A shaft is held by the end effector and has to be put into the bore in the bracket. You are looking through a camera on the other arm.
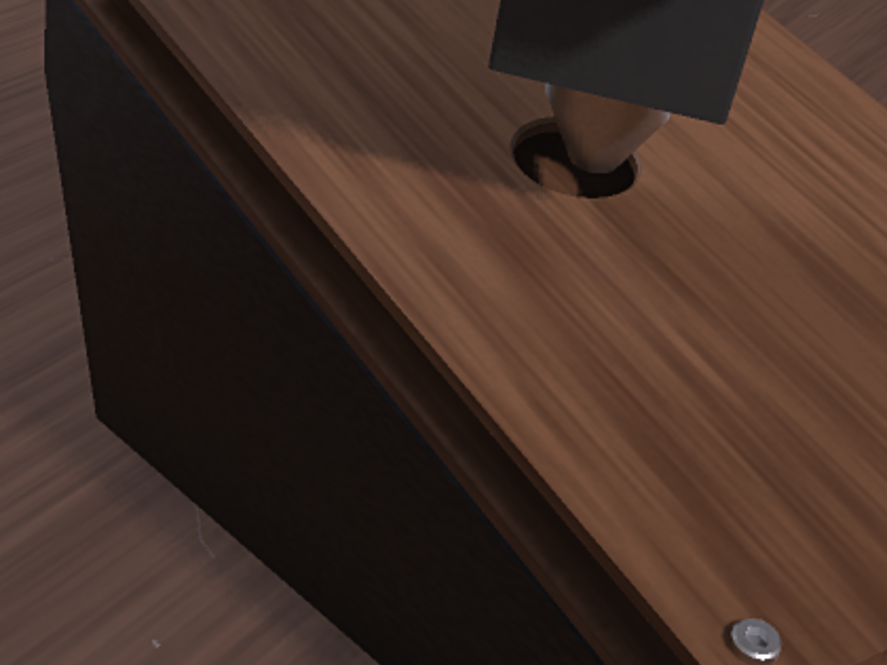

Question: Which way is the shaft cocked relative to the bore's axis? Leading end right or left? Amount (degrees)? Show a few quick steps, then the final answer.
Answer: Leading end at [593, 157]
10 mm back along its center line: [611, 84]
If it were straight, that would be at [611, 84]
The difference has a component of 0.0 px left
At about 9.25 px/mm, that's 0.0 / 9.25 = 0.0 mm
Its tail end leans asin(0.0 / 10) = 0° that way
=> 0°
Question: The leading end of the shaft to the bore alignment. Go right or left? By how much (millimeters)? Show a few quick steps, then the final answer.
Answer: Leading end at [593, 157], bore at [576, 156]
Gap along the axis ≈ 2.1 mm
Pushed straight in, it lands at [590, 172]
Its miss has a component of 17.1 px right
Scale that way ≈ 8.86 px/mm
Offset = 17.1 / 8.86 = 1.9 mm
=> 1.9 mm left
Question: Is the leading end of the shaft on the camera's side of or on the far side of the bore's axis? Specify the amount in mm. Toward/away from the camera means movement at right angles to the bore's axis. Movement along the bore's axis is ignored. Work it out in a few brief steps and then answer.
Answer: Leading end at [593, 157], bore at [576, 156]
Gap along the axis ≈ 2.1 mm
Pushed straight in, it lands at [590, 172]
Its miss has a component of 12.7 px towards the camera
Scale that way ≈ 5.14 px/mm
Offset = 12.7 / 5.14 = 2.5 mm
=> 2.5 mm to the camera's side
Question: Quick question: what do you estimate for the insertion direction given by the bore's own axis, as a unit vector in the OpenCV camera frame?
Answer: [-0.13, 0.77, 0.63]
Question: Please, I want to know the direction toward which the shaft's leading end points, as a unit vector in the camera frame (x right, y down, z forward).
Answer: [-0.13, 0.77, 0.63]
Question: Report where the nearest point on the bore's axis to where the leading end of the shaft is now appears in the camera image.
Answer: [579, 141]
